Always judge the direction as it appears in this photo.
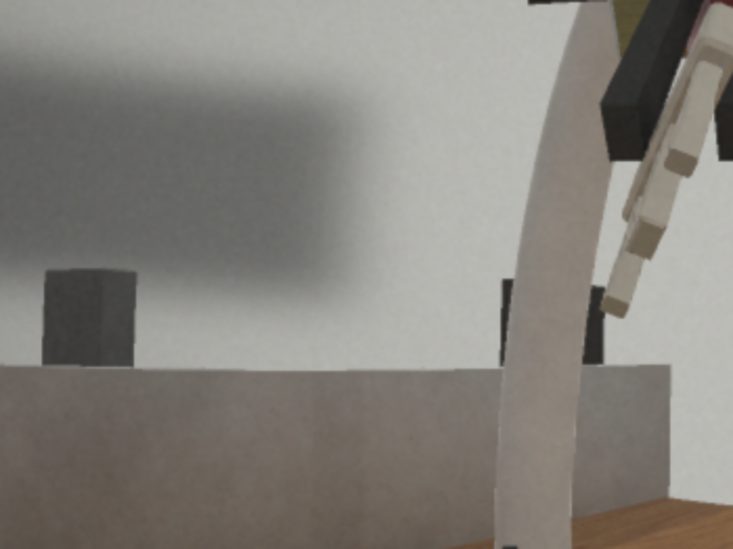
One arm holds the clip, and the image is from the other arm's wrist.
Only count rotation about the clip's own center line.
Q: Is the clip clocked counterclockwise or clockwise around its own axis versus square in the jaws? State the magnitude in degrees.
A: 27° clockwise
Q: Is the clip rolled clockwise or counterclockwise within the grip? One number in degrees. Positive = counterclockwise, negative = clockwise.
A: -27
